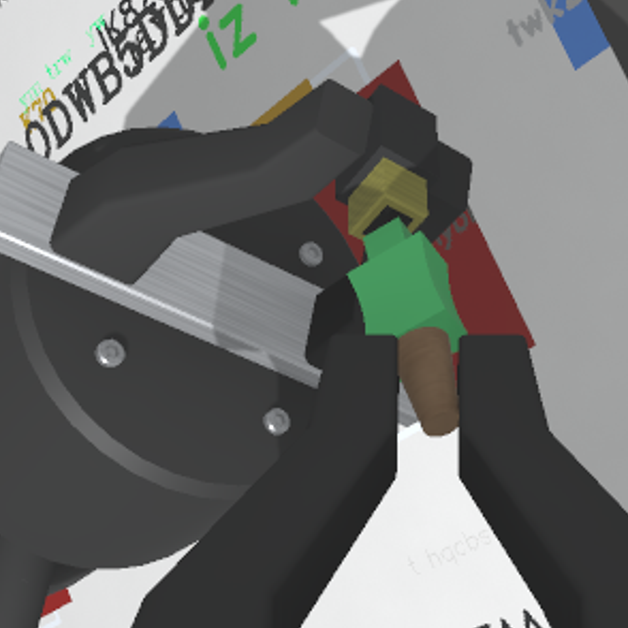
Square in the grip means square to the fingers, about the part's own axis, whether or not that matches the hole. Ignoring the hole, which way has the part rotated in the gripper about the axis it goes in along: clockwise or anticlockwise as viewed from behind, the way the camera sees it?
anticlockwise

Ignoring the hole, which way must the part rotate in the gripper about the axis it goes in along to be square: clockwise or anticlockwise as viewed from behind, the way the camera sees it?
clockwise

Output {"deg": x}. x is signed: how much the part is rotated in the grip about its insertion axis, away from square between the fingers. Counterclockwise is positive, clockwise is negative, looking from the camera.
{"deg": 30}

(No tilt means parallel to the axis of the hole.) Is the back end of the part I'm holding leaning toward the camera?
Yes.

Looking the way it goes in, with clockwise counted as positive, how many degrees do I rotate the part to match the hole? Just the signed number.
-25

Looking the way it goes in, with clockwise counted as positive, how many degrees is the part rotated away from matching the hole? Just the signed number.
+25

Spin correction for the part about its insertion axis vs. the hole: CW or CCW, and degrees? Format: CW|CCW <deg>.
CCW 25

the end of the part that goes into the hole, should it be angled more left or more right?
right

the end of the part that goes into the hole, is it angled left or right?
left
